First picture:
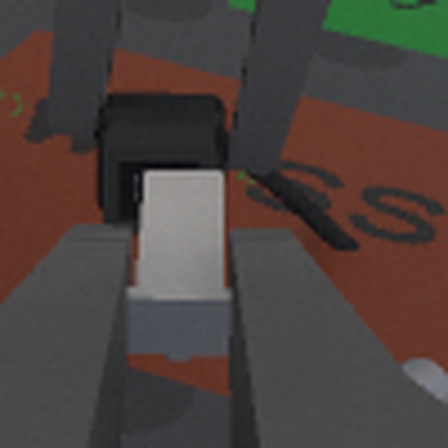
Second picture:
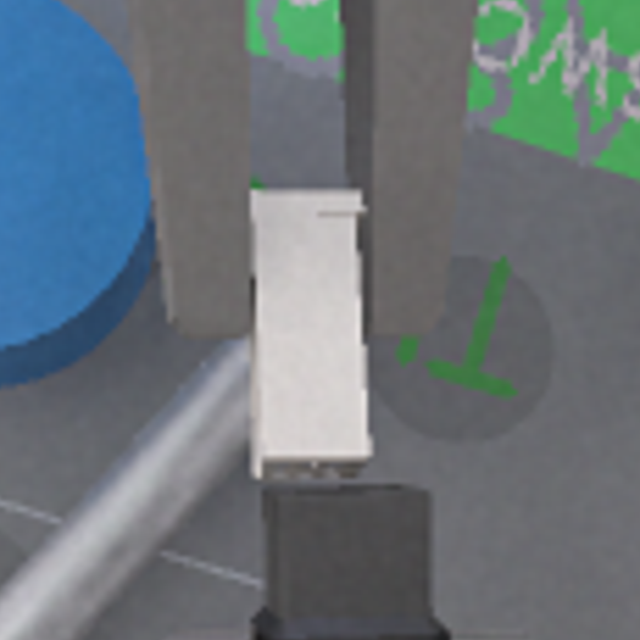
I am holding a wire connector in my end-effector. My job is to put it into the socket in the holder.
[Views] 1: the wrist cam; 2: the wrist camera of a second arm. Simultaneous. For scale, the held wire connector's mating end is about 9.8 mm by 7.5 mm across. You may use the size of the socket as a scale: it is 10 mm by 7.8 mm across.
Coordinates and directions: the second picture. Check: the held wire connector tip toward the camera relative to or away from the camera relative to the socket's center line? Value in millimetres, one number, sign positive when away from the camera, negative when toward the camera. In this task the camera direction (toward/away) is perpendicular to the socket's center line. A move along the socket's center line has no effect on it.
-0.8
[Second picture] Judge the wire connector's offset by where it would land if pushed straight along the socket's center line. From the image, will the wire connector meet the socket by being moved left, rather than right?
No
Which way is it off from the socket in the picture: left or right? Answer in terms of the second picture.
Left
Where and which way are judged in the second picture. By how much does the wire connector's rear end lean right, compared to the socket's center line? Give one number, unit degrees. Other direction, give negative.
-2
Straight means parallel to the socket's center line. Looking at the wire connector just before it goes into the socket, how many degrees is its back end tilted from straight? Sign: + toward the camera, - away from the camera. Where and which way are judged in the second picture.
-18°
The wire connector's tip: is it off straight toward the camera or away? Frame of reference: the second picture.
Toward, by 18°.
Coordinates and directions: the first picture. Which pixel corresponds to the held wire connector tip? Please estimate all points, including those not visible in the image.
(184, 194)
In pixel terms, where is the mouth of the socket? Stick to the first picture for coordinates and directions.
(158, 191)
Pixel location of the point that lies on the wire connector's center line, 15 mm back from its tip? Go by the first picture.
(181, 268)
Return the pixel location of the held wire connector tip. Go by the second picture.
(311, 470)
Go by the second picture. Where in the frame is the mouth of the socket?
(345, 488)
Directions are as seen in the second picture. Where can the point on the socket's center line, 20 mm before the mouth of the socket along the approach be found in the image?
(342, 270)
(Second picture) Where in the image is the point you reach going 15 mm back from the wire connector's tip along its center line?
(303, 316)
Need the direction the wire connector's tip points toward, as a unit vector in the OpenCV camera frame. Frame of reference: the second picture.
[0.06, 0.98, -0.17]
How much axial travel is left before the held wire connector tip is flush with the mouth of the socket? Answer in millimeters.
1.8 mm
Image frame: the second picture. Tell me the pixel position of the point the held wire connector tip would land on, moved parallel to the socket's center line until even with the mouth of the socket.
(311, 489)
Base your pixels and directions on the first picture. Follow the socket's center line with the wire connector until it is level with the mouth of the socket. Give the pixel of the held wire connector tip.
(184, 189)
